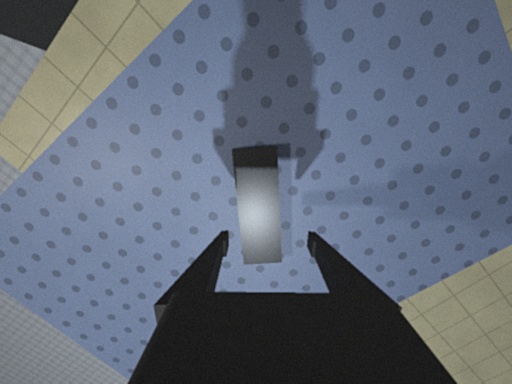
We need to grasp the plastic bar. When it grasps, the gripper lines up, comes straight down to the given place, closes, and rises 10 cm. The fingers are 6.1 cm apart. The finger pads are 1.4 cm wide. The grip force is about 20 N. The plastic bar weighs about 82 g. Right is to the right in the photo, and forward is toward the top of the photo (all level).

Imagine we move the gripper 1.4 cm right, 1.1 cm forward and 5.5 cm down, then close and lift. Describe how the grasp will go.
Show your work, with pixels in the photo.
Open fingertips: (248, 200) and (308, 201)
Their height above the table: 2.2 cm
Way in: clear.
Between the pads: nothing. They close 0.6 cm short of it.
Answer: The fingers miss it, and close on air.
